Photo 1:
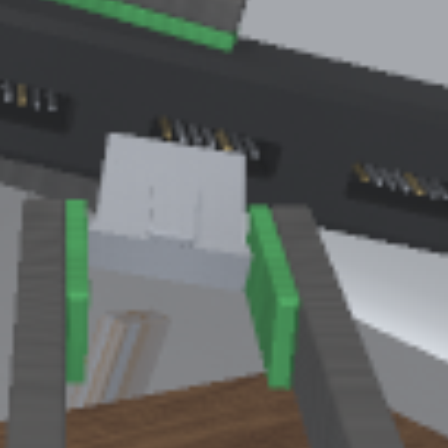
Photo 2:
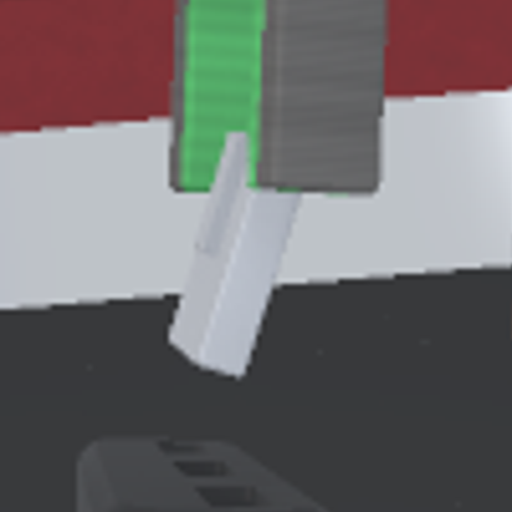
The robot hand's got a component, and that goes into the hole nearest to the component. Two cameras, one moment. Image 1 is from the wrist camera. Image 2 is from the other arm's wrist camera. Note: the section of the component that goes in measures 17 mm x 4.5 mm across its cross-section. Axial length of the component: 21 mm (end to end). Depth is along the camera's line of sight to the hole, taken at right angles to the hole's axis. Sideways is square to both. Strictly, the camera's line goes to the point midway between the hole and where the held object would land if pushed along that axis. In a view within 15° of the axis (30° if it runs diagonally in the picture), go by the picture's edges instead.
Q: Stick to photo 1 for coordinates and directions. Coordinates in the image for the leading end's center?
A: [174, 157]
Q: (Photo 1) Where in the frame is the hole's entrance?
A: [214, 149]
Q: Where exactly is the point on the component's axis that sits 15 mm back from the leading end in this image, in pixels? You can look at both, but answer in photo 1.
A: [169, 228]
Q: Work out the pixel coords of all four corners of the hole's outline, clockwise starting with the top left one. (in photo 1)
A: [154, 115], [283, 145], [272, 182], [143, 153]
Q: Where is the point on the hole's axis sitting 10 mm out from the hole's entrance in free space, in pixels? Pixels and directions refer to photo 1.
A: [225, 174]
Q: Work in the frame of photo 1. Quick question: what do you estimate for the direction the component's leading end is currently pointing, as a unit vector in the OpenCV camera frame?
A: [0.10, -0.47, 0.88]
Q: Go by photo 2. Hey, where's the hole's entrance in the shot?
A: [203, 468]
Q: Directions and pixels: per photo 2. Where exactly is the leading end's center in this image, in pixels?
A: [203, 359]
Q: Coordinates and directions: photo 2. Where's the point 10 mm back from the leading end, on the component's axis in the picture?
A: [235, 257]
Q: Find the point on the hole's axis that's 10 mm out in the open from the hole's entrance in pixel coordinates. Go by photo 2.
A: [206, 366]
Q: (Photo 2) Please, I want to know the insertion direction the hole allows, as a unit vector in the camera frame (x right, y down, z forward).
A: [-0.03, 1.00, 0.00]
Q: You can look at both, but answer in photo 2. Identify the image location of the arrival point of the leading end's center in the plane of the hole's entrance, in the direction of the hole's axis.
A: [200, 474]
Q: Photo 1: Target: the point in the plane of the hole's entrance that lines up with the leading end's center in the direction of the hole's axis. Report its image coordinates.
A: [164, 130]
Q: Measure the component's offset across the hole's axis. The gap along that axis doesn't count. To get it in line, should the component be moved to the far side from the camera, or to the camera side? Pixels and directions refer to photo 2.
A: To the far side from the camera, 7 mm.
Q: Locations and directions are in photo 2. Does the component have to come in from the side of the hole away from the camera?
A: No
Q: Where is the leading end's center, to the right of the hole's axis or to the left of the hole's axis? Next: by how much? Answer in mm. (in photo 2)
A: 0 mm
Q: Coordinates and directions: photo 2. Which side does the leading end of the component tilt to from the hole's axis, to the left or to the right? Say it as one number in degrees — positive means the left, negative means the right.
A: 16.1
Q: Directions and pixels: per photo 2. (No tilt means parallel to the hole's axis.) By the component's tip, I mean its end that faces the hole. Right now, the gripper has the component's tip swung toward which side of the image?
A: Left
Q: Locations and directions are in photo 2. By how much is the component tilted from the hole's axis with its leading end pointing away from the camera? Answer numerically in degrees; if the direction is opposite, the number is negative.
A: 3.7
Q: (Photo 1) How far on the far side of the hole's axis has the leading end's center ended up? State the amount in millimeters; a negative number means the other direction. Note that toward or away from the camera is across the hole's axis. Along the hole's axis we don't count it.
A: -5
